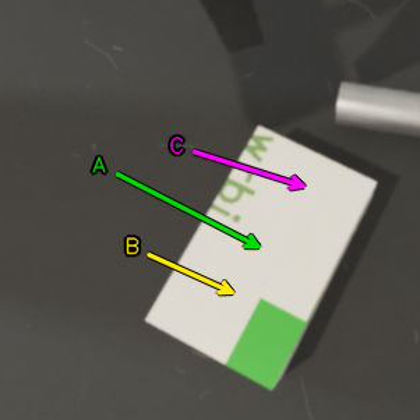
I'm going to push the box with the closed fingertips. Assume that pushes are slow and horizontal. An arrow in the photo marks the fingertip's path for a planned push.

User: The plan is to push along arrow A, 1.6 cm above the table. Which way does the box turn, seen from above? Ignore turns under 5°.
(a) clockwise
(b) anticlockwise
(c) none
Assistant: c

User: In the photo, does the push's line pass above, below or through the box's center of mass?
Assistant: Through it

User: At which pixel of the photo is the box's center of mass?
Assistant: [270, 252]

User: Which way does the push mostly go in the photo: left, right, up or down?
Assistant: right

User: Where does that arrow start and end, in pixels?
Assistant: From [117, 174] to [257, 246]
